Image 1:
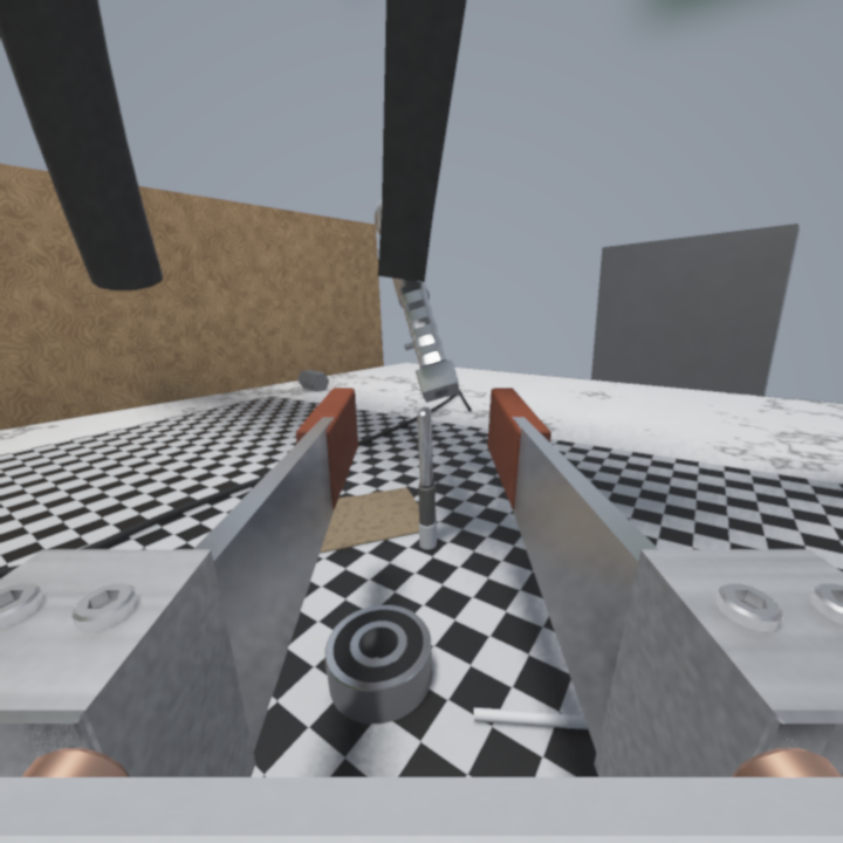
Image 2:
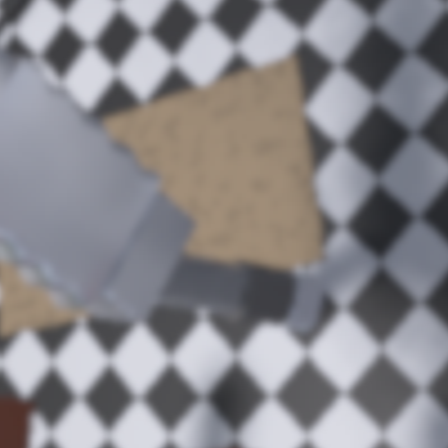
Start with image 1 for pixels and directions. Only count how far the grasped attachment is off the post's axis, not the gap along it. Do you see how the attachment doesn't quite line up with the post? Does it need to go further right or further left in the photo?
It needs to go further left.

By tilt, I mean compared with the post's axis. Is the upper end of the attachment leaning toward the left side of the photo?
Yes

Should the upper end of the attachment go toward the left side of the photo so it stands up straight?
No

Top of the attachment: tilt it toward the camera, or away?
Toward

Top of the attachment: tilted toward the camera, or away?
Away

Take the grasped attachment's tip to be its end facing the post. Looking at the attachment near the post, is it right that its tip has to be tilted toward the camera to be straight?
No
